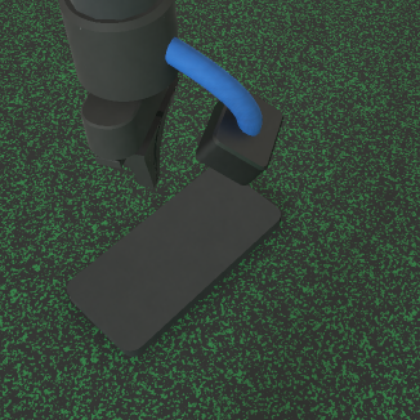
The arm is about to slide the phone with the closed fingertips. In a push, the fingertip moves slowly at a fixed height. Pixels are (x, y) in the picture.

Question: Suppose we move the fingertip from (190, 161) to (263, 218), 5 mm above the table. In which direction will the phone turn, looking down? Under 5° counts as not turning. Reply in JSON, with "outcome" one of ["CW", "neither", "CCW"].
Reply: {"outcome": "CW"}
